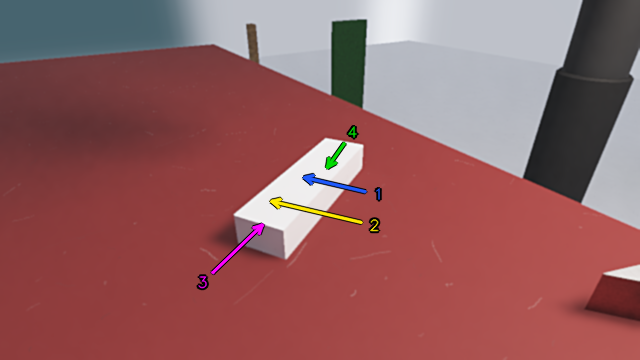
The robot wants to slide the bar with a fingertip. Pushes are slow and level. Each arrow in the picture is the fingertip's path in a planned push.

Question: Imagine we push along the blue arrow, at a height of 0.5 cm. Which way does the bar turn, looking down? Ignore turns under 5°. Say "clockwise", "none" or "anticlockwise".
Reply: anticlockwise

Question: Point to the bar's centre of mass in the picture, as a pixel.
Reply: (309, 187)
